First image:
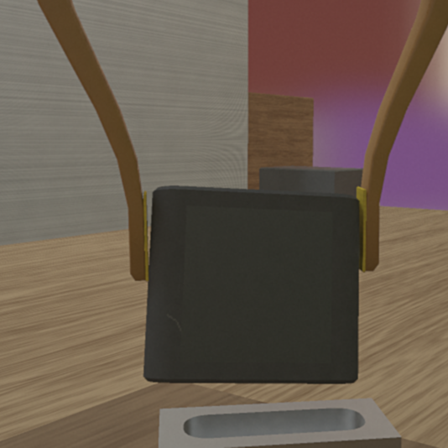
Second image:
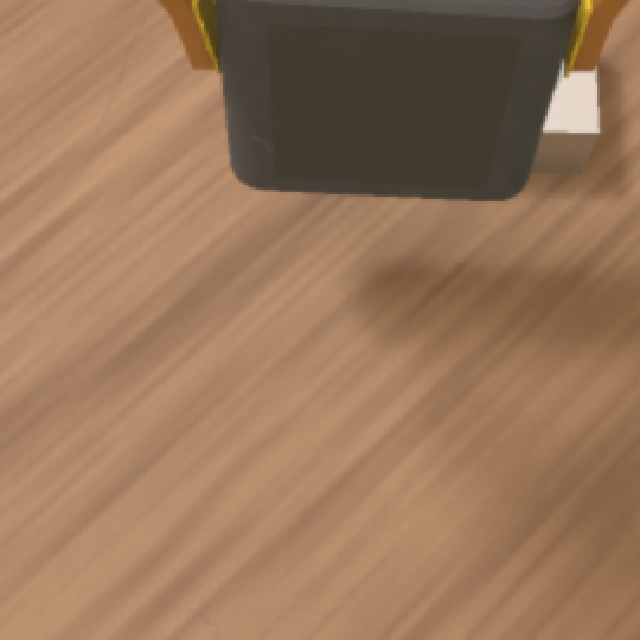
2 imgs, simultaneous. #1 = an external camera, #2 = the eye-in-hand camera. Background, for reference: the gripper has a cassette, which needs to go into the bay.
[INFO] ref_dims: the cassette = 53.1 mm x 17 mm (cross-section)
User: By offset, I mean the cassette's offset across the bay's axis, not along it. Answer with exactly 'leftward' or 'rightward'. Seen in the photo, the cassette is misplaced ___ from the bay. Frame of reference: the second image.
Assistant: leftward

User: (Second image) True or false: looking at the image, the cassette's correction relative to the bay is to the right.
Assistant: True

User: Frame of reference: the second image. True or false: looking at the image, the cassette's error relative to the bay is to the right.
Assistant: False

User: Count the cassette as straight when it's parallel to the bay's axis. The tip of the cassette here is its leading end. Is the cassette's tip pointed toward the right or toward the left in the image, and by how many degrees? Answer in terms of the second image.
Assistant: Toward the left, 3°

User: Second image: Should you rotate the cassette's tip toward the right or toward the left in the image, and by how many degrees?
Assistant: Toward the right, 3°

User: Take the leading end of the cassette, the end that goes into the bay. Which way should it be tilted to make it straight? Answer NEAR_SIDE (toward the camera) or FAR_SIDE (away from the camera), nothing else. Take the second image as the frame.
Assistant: FAR_SIDE

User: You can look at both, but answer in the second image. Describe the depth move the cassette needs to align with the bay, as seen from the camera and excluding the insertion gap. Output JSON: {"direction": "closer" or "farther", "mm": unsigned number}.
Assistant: {"direction": "farther", "mm": 34.7}

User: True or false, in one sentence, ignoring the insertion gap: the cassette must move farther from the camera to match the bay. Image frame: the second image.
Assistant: True, it must move farther from the camera.
